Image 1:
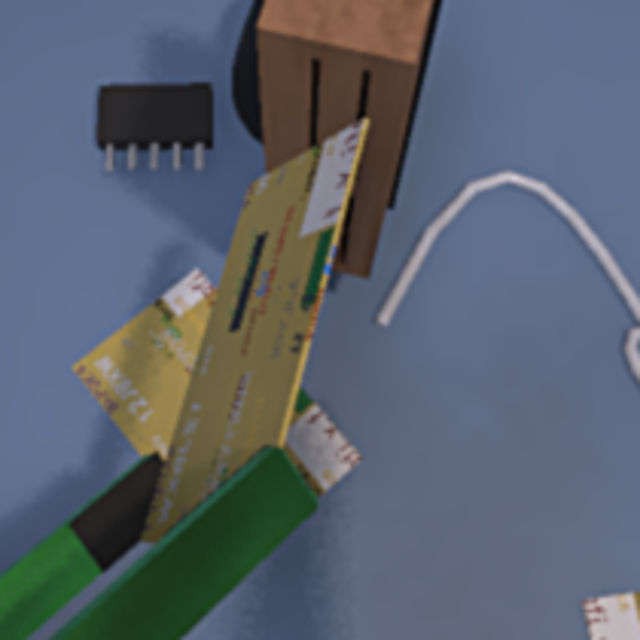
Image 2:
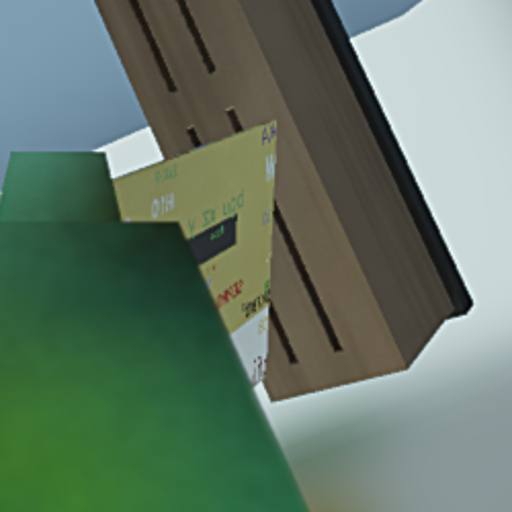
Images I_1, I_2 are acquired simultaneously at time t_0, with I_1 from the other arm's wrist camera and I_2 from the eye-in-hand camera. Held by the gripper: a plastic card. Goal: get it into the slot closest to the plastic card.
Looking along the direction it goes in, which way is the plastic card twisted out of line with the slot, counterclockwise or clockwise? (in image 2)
It's twisted 29° clockwise out of line.
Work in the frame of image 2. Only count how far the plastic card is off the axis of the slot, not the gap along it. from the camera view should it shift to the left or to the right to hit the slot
to the left
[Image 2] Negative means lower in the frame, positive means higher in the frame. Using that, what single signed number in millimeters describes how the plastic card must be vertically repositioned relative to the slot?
+2.2 mm
